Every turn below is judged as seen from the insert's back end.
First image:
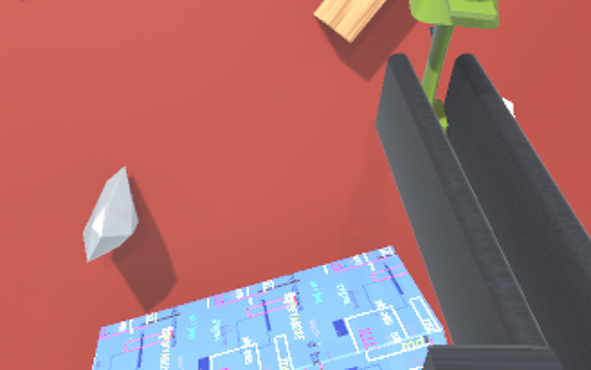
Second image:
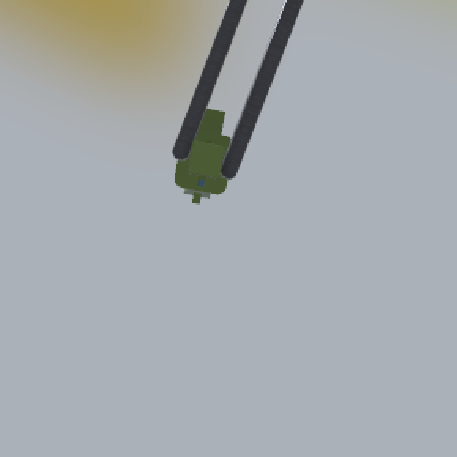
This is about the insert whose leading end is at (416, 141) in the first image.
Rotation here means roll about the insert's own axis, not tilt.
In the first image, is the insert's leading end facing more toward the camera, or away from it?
Away
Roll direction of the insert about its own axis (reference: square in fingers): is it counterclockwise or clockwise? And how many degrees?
11° clockwise
